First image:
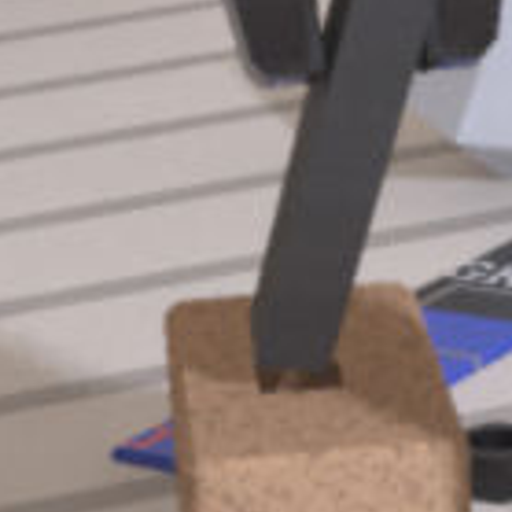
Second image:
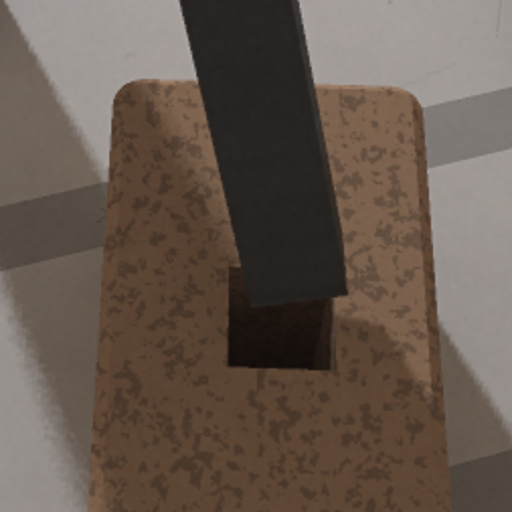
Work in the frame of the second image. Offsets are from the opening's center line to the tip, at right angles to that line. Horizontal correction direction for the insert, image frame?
left
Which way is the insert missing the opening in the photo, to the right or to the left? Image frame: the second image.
It's missing it to the right.
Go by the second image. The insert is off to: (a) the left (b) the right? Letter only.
b
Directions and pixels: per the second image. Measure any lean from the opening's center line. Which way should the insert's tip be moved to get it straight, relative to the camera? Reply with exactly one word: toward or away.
away
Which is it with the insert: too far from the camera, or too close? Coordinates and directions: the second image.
Too far from the camera, 2.8 mm.
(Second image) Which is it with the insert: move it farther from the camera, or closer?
Move it closer to the camera, 2.8 mm.
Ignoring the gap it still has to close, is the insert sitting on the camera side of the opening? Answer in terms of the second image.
No
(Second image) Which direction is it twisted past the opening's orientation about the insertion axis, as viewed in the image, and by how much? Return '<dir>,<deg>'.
counterclockwise,2
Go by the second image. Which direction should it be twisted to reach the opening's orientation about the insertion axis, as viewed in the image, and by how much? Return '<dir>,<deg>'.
clockwise,2
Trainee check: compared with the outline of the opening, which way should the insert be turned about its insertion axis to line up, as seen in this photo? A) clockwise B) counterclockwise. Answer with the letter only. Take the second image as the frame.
A
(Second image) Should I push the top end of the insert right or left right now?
Right
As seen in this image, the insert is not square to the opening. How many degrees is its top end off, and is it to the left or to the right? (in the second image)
17 degrees, to the left
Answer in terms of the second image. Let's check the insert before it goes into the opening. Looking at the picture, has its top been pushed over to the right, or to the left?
Left
